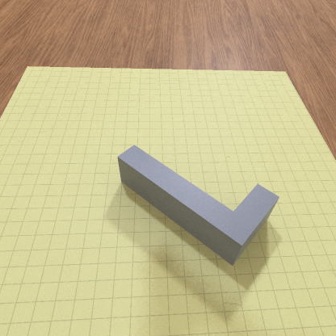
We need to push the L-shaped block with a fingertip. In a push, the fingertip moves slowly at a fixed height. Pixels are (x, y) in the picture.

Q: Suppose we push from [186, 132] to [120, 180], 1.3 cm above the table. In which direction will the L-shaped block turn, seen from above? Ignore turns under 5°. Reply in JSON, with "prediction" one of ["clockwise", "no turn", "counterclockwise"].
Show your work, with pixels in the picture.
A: In the picture, it goes mostly left.
The center of mass is at [195, 204].
The push's line passes above the center of mass.
Pushing left, above the center of mass, turns it counterclockwise.
Answer: {"prediction": "counterclockwise"}
